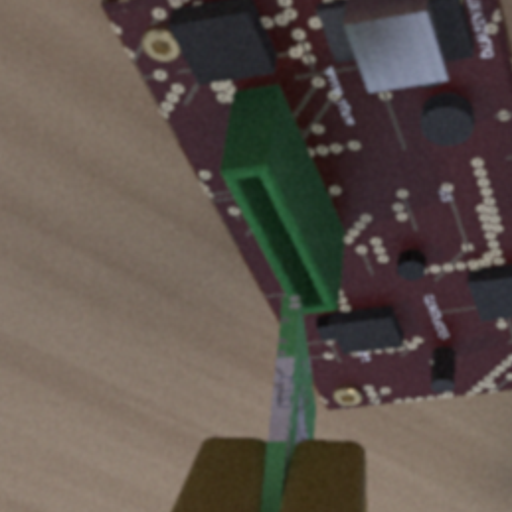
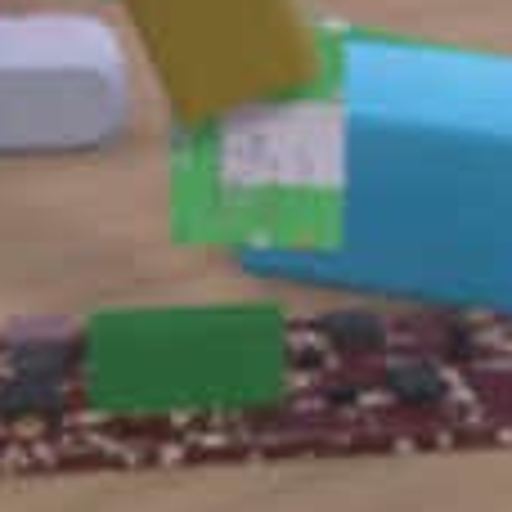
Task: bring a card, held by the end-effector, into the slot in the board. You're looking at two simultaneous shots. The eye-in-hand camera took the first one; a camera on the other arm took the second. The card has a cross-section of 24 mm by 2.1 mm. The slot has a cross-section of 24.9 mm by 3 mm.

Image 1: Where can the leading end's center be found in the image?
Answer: [300, 354]
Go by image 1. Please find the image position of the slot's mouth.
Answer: [282, 247]
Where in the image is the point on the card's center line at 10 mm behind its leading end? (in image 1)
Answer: [294, 419]
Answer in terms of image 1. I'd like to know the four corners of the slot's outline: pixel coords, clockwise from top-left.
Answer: [235, 180], [259, 177], [324, 306], [303, 308]
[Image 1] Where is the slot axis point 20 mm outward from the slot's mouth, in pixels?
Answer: [266, 376]
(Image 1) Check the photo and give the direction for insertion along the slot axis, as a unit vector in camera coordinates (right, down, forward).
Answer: [0.02, -0.84, 0.54]
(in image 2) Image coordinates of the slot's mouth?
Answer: [186, 312]
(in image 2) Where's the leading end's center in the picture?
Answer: [255, 244]
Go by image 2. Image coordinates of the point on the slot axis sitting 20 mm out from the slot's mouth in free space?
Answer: [186, 176]
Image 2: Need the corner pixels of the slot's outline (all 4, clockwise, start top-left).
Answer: [97, 312], [270, 304], [274, 311], [99, 320]
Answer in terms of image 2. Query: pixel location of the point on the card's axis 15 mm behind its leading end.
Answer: [256, 141]
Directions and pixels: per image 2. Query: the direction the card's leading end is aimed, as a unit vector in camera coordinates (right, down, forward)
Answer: [0.00, 0.91, 0.43]
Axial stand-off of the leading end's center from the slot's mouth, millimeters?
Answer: 9.7 mm
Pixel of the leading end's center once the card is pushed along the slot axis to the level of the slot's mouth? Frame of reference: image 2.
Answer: [254, 309]
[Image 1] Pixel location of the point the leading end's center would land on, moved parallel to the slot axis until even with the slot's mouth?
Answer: [307, 295]
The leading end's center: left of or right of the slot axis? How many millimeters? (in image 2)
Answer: 9.7 mm right
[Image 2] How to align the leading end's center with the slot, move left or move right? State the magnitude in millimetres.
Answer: 9.7 mm left
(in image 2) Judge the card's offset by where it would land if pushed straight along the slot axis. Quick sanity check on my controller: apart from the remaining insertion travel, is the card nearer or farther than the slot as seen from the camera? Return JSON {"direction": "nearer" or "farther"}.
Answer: {"direction": "farther"}
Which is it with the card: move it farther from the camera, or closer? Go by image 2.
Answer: Move it closer to the camera, 1.4 mm.
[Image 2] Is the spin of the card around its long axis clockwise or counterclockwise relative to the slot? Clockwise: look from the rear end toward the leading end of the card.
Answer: clockwise
